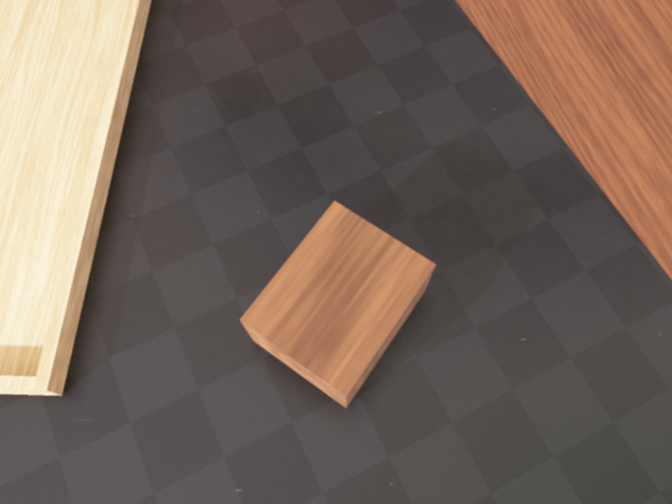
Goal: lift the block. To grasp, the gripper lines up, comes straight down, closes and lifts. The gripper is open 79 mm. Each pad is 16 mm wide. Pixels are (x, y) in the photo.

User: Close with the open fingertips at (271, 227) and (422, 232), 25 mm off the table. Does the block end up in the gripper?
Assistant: No
